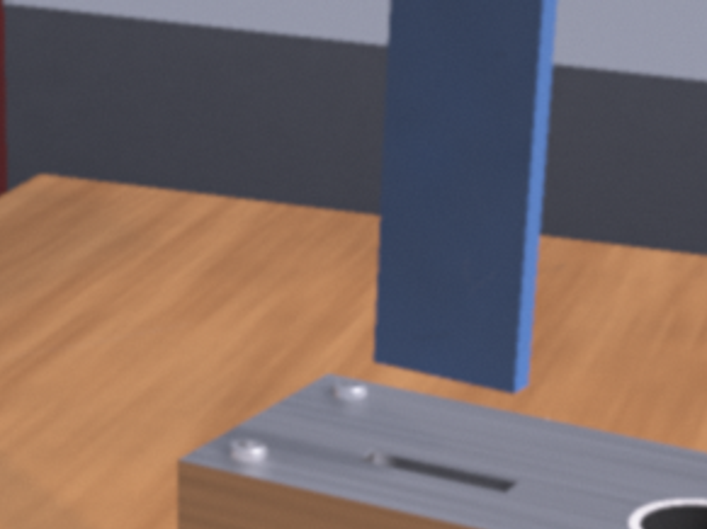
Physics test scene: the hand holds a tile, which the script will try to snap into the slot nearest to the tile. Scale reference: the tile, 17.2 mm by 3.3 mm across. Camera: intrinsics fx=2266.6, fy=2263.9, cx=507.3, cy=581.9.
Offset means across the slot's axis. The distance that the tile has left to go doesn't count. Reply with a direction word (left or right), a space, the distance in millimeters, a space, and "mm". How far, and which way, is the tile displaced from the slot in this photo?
right 0.6 mm
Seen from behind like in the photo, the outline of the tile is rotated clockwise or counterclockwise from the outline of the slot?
clockwise
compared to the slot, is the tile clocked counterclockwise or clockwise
clockwise
